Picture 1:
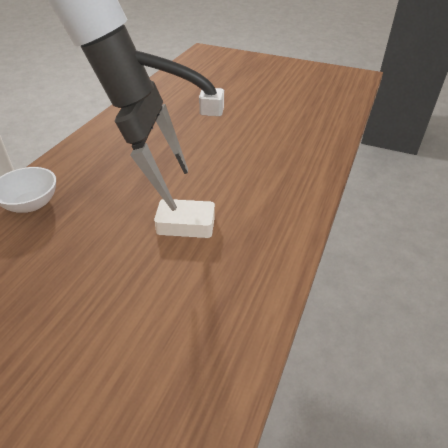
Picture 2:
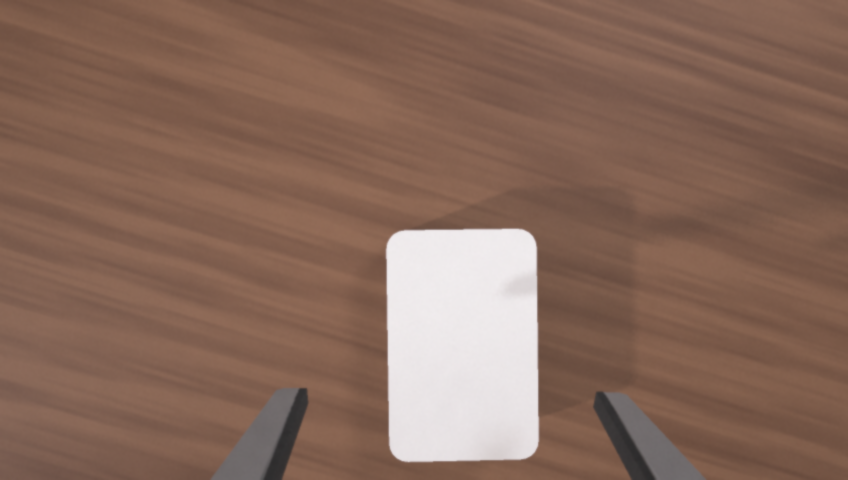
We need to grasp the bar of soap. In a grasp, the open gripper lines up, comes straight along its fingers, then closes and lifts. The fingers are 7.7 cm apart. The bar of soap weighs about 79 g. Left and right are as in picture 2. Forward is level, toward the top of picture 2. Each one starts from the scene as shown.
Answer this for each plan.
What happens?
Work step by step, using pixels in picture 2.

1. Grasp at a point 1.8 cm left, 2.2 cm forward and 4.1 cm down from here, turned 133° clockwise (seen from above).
Open fingertips: [319, 369] and [466, 218]
Their height above the table: 1.6 cm
Way in: clear.
The fingers overlap it by 0.9 cm from their tips.
They meet a corner or a slope.
That's too steep for friction to hold.
Answer: It slips out as the fingers close.

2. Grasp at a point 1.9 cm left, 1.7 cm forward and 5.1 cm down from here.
Open fingertips: [293, 302] and [491, 306]
Their height above the table: 0.6 cm
Way in: a finger hits the bar of soap at [503, 339].
Answer: A finger hits the bar of soap on the way in.

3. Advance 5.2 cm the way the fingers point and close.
Open fingertips: [342, 300] and [542, 303]
Their height above the table: 0.9 cm
Way in: clear.
The fingers overlap it by 1.7 cm from their tips.
Width at the pads: 5.2 cm
Once gripped, the pads press on it head-on.
Weight: about 79 g
Center of mass: [459, 337]
The pads can hold that.
Answer: It's held firmly, and lifts cleanly.
